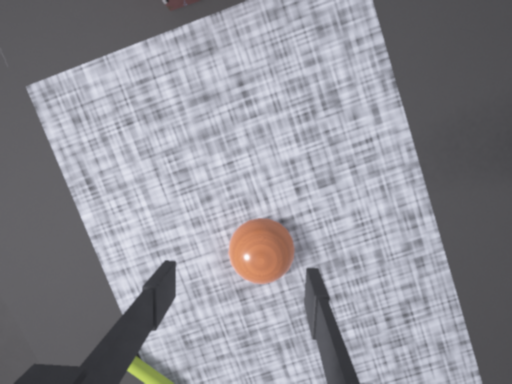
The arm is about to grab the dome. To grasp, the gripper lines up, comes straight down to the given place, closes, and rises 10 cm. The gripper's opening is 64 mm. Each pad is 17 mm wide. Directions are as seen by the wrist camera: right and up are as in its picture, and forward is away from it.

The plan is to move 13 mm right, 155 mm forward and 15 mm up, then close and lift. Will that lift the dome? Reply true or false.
false

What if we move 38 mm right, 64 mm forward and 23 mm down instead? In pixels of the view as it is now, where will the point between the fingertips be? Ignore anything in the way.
(300, 291)

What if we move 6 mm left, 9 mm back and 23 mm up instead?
(226, 238)
